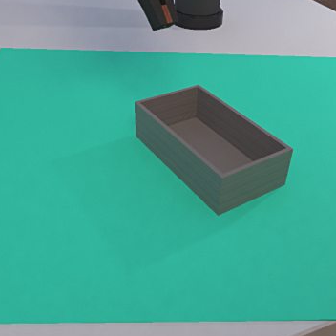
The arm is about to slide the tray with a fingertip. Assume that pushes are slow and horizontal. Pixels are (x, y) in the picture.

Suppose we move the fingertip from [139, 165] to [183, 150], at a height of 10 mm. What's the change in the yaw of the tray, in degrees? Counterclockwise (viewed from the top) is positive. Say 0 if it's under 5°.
-15
